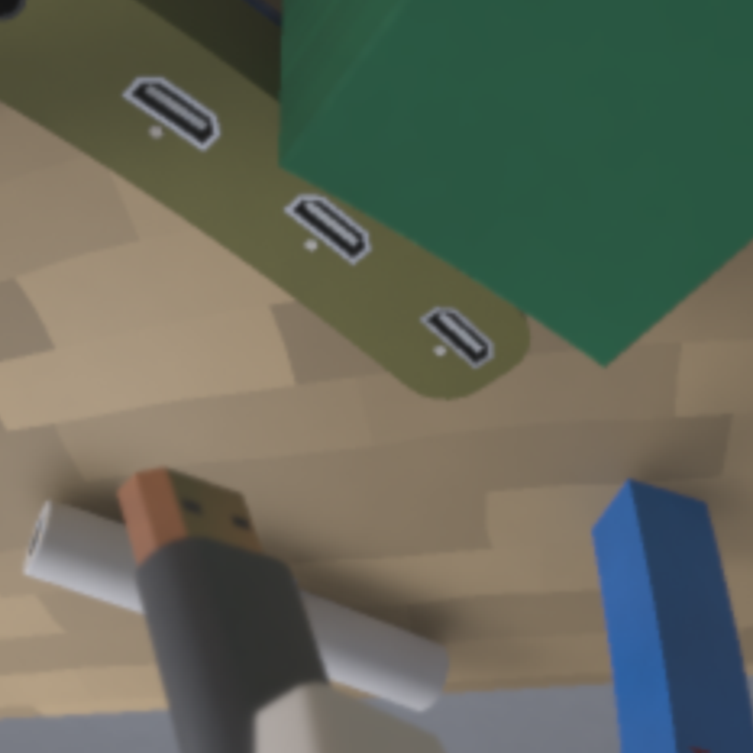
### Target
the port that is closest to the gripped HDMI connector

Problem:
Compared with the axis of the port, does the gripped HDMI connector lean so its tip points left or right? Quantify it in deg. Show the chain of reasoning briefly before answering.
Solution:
Tip at [189, 492]
20 mm back along its center line: [247, 680]
If it were straight, that would be at [163, 675]
The difference has a component of 85.0 px right
At about 12.03 px/mm, that's 85.0 / 12.03 = 7.1 mm
Its tail end leans asin(7.1 / 20) = 21° that way, so its tip points left
Answer: 21 degrees left

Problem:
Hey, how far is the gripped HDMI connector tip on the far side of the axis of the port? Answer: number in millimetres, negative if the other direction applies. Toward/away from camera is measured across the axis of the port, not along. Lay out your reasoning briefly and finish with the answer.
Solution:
Tip at [189, 492], port at [176, 109]
Gap along the axis ≈ 84.5 mm
Pushed straight in, it lands at [238, 97]
Its miss has a component of 22.7 px towards the camera
Scale that way ≈ 5.45 px/mm
Offset = 22.7 / 5.45 = 4.2 mm
Answer: -4.2
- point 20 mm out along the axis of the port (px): [162, 169]
